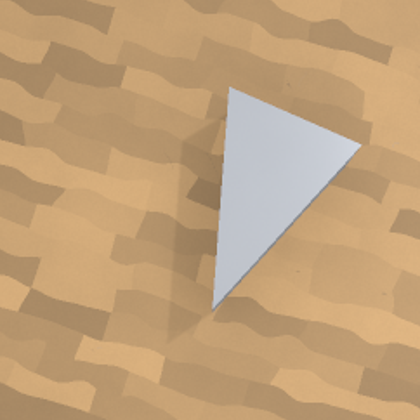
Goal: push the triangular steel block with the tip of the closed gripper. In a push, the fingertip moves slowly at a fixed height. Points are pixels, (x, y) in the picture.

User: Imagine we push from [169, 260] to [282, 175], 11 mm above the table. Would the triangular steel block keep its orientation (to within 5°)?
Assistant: No
